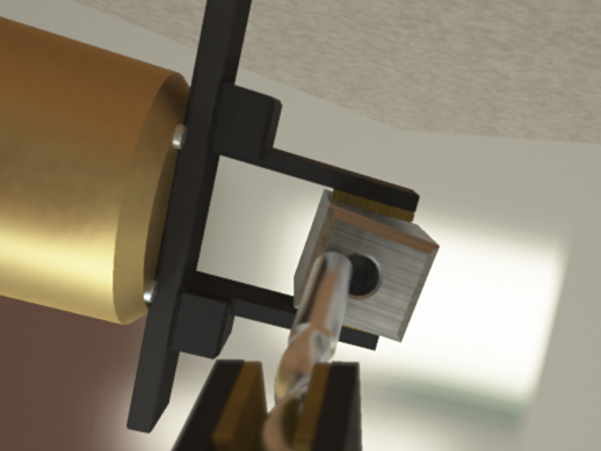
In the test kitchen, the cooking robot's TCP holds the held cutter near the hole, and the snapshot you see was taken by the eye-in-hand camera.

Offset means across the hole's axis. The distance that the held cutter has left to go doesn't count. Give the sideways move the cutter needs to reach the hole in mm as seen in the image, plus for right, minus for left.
+5 mm
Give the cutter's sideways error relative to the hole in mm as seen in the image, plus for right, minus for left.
-5 mm
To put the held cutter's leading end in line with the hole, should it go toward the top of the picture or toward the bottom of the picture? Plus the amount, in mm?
Down, 2 mm
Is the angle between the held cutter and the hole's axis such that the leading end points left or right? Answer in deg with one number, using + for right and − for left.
9.8
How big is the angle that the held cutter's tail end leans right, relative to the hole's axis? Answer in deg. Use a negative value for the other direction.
-9.8
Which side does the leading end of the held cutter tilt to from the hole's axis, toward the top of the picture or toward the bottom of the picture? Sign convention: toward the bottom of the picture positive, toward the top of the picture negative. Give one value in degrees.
-11.2
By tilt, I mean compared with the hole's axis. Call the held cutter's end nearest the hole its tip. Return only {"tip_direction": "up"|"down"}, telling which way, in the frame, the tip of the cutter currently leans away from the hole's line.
{"tip_direction": "up"}
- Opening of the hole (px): x=358, y=276
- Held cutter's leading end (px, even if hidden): x=333, y=269
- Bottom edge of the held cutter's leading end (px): x=334, y=283
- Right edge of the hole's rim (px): x=379, y=275
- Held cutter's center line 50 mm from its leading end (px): x=296, y=397
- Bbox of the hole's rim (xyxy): [337, 255, 379, 296]
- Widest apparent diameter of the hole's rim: 42 px
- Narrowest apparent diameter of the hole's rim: 41 px
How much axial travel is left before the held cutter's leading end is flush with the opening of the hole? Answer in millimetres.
Hard to tell when looking along the axis: about 0 to 15 mm. A side view would help.
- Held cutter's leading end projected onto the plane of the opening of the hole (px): x=333, y=268
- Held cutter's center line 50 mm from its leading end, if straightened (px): x=350, y=337
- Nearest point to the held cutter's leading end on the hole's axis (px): x=359, y=277
